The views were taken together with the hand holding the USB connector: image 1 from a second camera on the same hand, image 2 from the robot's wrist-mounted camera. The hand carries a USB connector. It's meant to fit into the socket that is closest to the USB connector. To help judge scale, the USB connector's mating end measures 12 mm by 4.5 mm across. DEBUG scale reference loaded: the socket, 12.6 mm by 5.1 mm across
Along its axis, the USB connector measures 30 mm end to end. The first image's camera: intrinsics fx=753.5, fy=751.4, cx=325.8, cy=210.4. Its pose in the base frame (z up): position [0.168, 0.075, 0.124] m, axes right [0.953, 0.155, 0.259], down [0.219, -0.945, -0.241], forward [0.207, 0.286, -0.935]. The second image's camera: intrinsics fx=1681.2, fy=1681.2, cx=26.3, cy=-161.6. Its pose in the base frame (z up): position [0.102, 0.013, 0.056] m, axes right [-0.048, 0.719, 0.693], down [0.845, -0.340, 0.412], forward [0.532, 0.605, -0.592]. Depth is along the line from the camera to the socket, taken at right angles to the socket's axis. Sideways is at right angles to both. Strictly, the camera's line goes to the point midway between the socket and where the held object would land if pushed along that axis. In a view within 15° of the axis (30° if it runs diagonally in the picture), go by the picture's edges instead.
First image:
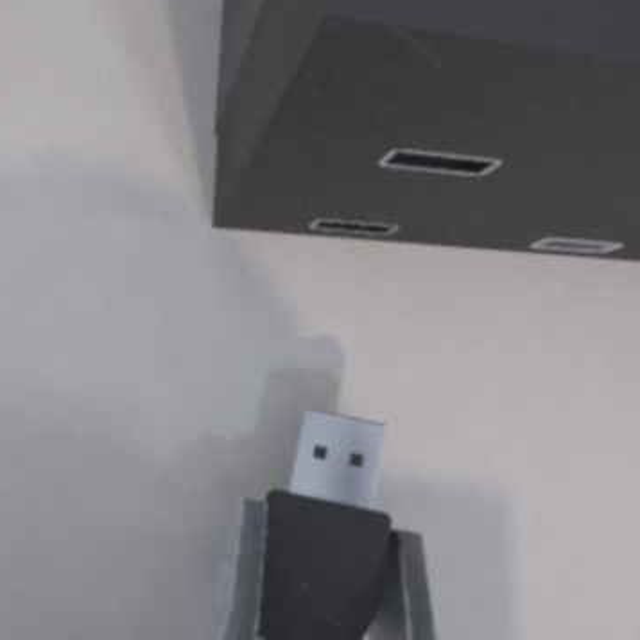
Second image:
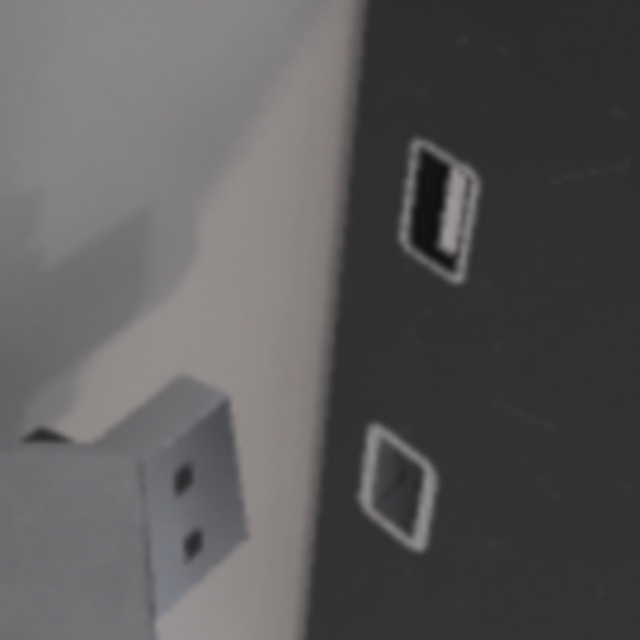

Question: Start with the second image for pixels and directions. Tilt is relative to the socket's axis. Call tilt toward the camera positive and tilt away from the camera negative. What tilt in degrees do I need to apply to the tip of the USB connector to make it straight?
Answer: +10°
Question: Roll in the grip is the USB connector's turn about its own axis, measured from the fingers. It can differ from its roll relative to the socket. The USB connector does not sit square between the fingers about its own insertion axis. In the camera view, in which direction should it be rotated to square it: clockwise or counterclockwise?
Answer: Clockwise
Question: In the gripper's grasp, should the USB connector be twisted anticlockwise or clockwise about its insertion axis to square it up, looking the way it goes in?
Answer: Clockwise
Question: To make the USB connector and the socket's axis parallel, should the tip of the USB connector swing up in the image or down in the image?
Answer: up
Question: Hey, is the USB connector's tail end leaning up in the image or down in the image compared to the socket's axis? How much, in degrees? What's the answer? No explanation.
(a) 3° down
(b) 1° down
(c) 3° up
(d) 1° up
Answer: c
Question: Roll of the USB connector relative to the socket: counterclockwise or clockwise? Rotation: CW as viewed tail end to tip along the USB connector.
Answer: counterclockwise
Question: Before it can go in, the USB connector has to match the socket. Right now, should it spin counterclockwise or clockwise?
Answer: clockwise
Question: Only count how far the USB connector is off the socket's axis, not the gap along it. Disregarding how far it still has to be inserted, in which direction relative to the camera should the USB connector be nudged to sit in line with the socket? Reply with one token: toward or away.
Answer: away
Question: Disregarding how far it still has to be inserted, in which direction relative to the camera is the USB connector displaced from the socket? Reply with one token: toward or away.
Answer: toward
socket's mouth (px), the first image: [354, 227]
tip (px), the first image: [346, 416]
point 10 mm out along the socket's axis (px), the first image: [353, 288]
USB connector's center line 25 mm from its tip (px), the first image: [312, 600]
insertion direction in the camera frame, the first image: [0.02, -0.97, 0.25]
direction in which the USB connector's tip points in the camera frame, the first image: [0.20, -0.93, 0.31]
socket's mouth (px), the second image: [438, 211]
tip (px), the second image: [216, 454]
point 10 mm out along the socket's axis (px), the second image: [362, 285]
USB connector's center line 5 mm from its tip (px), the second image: [169, 493]
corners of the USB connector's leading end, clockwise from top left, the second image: [181, 370], [231, 392], [251, 537], [202, 512]
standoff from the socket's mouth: 29.5 mm
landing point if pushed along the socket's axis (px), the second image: [461, 213]
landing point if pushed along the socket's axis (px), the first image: [349, 223]
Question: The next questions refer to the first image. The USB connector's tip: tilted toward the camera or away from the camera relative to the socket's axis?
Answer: away
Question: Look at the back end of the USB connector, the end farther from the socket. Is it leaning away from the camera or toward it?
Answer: Toward it
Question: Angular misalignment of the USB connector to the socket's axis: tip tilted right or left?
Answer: right
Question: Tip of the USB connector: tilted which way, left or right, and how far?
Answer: 10° to the right
